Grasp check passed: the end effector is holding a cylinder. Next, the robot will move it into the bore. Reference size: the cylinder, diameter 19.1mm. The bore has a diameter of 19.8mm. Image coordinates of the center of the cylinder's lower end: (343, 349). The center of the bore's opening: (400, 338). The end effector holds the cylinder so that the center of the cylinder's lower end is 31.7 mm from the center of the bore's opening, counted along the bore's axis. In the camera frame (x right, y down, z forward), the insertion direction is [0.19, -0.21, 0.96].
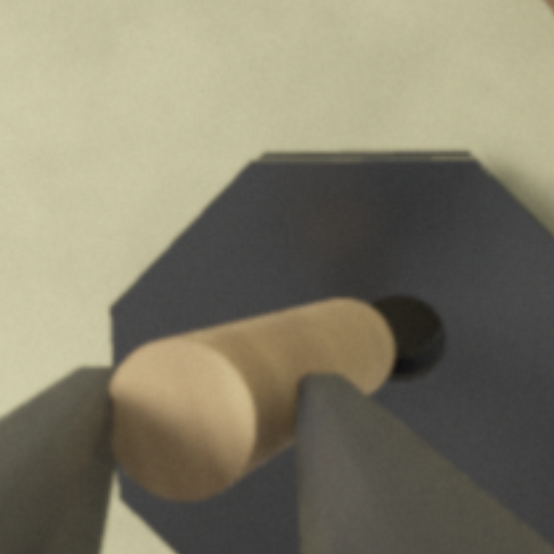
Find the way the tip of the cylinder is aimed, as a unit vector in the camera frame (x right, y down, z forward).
[0.36, -0.05, 0.93]

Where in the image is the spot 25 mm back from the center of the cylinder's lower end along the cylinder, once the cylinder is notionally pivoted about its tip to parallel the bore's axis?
(333, 390)

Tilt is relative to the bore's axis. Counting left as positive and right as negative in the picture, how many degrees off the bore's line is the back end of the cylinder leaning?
10°

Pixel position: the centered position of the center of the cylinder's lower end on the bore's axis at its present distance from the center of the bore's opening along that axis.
(397, 382)

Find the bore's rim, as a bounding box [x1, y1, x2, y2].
[354, 294, 446, 382]

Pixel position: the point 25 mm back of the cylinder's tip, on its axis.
(306, 365)

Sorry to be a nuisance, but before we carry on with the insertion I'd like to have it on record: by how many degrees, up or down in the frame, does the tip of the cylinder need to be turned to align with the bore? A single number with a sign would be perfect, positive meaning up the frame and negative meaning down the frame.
+9°

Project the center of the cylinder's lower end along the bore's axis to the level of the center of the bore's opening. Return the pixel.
(353, 310)

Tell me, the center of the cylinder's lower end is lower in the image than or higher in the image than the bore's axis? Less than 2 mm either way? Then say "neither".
Higher

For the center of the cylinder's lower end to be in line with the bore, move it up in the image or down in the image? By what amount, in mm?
6 mm down

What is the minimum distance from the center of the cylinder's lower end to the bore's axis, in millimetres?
12
